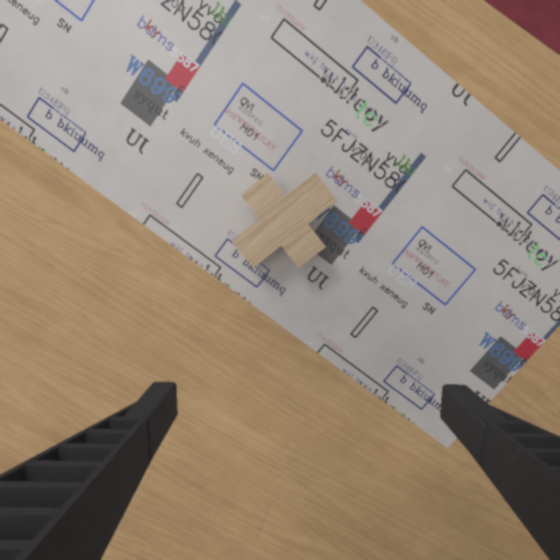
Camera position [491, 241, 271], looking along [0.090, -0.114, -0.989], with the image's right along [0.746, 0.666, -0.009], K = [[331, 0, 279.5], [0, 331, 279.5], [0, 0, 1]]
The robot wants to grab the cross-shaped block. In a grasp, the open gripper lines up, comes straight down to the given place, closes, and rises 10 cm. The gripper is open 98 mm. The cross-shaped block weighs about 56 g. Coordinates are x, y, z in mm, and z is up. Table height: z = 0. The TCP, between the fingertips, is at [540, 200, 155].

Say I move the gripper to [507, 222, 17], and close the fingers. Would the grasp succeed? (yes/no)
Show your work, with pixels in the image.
Open fingertips: [217, 263] and [345, 264]
Their height above the table: 17 mm
Way in: clear.
The fingers overlap it by 15 mm from their tips.
They meet a corner or a slope.
That's too steep for friction to hold.
Answer: no

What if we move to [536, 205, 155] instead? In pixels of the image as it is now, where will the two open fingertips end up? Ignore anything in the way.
[178, 383] and [442, 386]

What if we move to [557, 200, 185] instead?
[191, 488] and [531, 492]
